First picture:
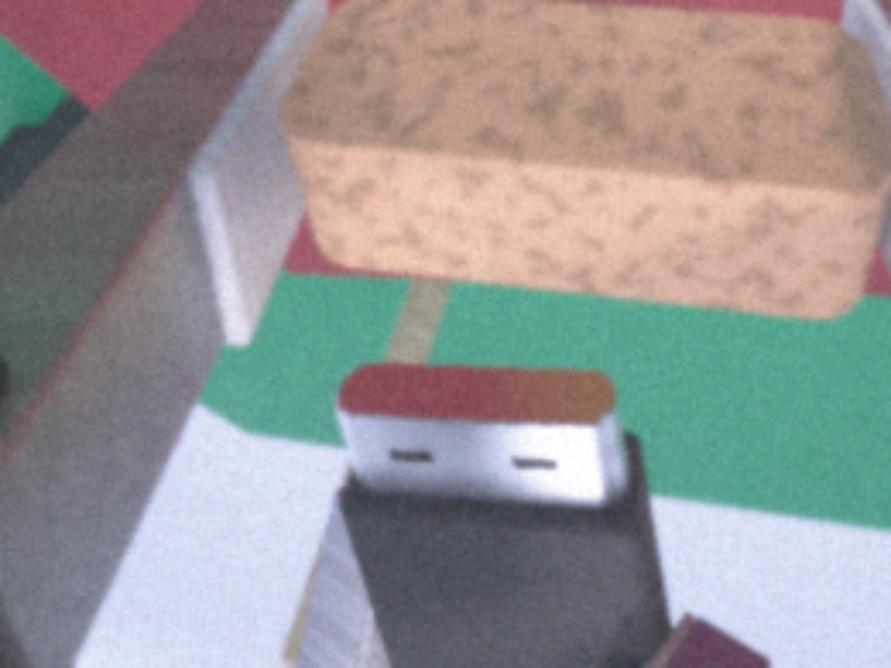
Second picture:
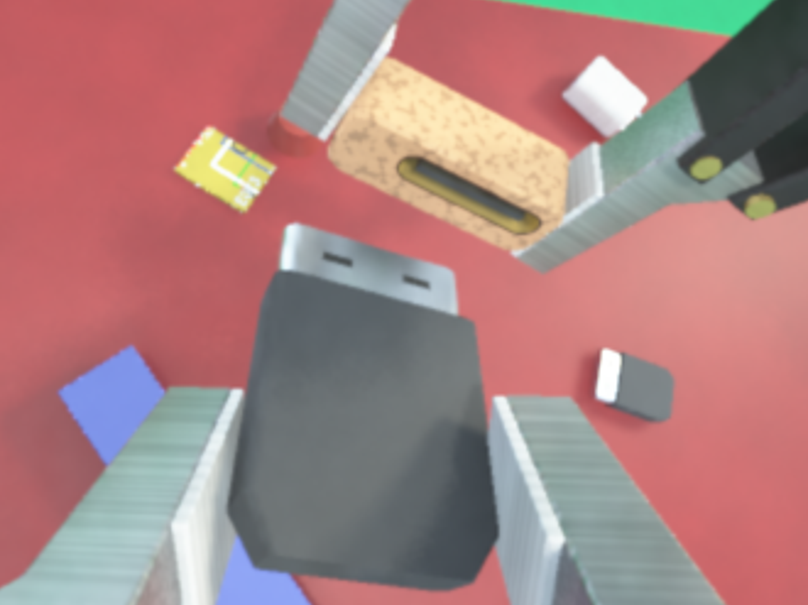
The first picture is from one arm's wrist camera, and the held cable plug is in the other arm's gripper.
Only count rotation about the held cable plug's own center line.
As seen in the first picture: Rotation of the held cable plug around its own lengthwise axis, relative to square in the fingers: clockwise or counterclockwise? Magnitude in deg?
counterclockwise, 23 degrees
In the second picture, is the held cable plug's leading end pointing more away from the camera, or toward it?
away
